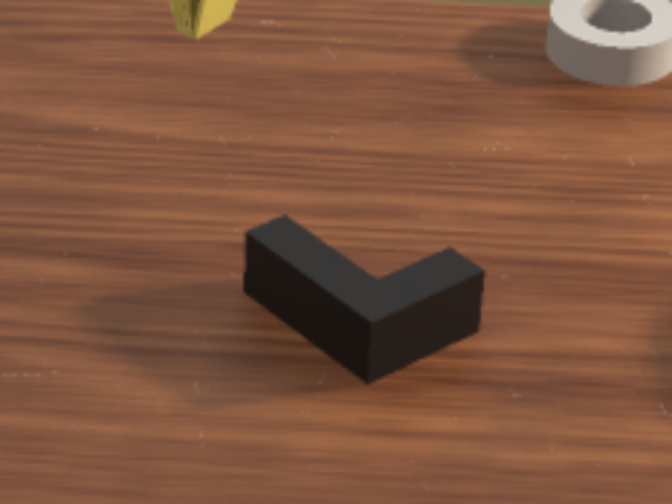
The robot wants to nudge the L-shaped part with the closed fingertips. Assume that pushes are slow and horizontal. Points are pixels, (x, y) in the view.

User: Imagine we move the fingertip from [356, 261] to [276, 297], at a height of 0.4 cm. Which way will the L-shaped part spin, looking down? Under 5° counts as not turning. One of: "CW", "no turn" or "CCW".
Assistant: CCW
